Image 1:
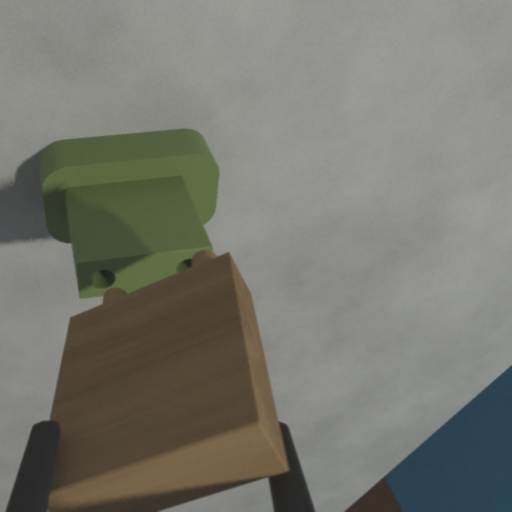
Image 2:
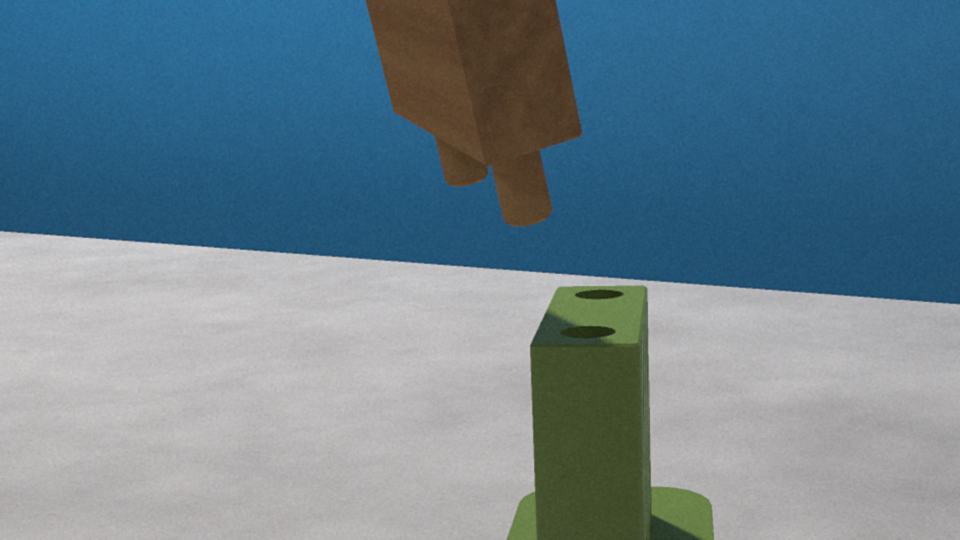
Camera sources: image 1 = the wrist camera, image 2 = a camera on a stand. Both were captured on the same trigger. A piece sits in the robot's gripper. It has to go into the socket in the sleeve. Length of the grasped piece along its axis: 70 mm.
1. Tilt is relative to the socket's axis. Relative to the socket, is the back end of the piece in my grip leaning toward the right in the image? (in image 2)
No
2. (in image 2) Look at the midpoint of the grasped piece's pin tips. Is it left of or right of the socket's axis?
Left
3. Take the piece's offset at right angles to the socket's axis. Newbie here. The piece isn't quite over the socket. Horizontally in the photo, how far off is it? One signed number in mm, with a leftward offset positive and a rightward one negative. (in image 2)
+15 mm
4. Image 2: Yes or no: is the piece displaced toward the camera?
No
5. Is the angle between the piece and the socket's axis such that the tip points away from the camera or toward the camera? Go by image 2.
Away
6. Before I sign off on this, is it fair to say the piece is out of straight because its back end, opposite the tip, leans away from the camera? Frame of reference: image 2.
No
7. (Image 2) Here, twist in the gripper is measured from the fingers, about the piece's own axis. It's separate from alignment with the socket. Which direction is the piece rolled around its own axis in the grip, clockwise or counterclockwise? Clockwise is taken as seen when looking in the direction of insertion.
Counterclockwise
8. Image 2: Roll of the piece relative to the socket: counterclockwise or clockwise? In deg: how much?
Counterclockwise, 27 degrees
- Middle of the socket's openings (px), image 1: [146, 273]
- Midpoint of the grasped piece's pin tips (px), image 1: [159, 278]
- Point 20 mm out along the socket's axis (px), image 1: [158, 317]
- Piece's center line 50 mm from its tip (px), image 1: [159, 406]
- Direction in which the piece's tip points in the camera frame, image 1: [0.00, -0.53, 0.85]
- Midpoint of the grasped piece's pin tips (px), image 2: [496, 198]
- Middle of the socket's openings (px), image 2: [593, 311]
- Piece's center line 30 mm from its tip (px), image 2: [455, 17]
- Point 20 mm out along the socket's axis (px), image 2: [590, 190]
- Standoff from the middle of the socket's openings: 19 mm
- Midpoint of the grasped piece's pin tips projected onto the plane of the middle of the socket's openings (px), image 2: [500, 312]
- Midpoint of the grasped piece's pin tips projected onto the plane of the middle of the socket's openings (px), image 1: [147, 237]
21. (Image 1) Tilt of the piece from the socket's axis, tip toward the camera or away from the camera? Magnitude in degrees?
Away, 11 degrees
